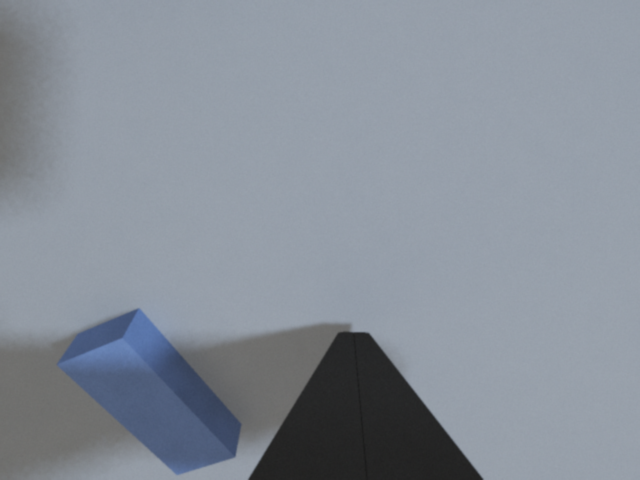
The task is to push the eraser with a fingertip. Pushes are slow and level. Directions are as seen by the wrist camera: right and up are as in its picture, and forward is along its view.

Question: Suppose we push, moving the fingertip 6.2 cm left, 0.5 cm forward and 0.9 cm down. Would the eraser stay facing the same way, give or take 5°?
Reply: No

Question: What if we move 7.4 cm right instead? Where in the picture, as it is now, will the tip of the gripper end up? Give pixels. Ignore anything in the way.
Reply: [618, 336]
